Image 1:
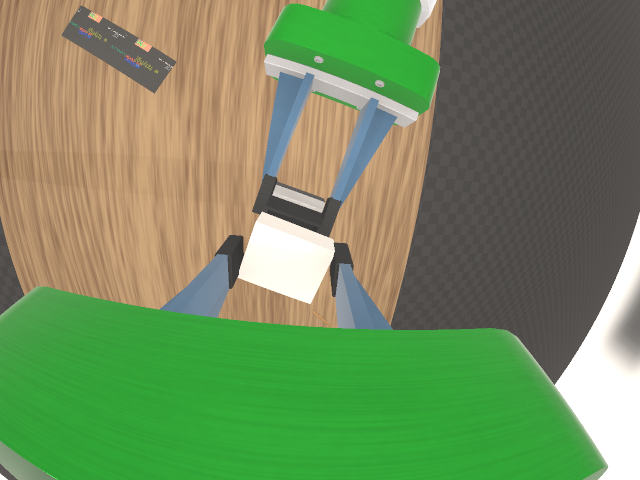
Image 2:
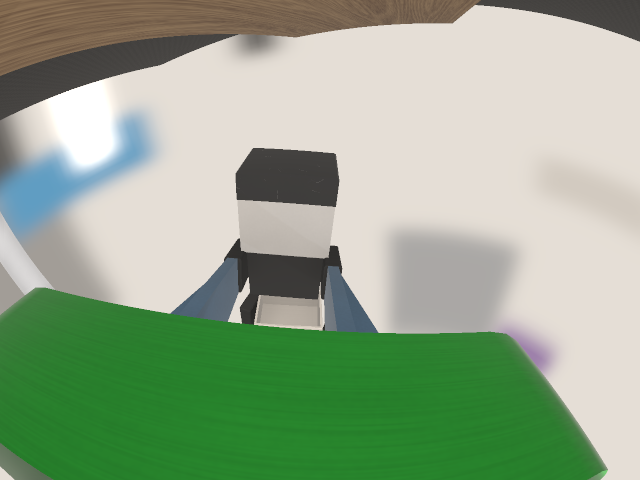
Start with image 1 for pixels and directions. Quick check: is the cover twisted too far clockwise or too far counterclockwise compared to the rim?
clockwise
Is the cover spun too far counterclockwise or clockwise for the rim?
Clockwise
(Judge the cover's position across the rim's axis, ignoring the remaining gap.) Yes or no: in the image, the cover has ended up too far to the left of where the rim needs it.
No
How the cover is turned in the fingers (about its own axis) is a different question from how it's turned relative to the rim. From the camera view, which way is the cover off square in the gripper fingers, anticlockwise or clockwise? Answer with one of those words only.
clockwise
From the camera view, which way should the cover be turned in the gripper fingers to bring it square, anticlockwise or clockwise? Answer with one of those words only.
anticlockwise
